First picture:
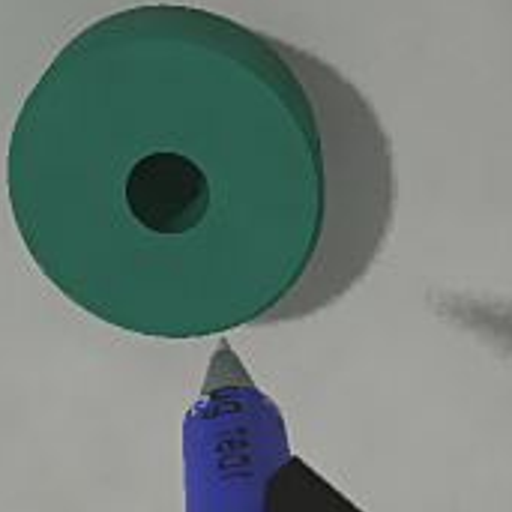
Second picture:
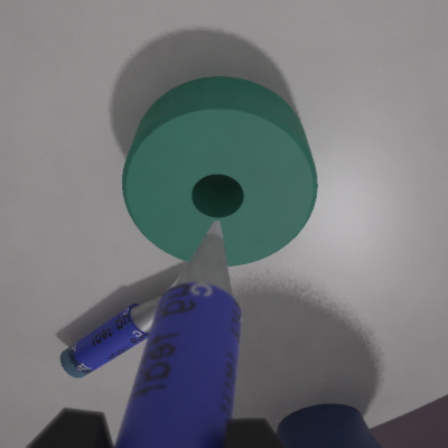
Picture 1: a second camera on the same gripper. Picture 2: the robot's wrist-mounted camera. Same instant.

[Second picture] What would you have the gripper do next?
Tilt the gripped marker's tail end 5 deg right and 3 deg away from the camera, pivoting on its leading end. Shift the gripped marker 0.0177 m away from the camera. Then guide it straight in.
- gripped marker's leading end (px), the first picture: [222, 340]
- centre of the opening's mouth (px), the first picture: [167, 194]
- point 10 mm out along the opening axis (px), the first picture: [163, 211]
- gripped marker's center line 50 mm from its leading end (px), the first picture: [241, 490]
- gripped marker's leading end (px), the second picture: [216, 223]
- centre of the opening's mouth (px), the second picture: [217, 196]
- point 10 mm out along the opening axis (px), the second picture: [217, 213]
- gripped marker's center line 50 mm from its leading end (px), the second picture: [186, 381]
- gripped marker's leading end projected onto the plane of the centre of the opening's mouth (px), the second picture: [219, 147]
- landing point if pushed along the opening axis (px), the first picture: [229, 256]
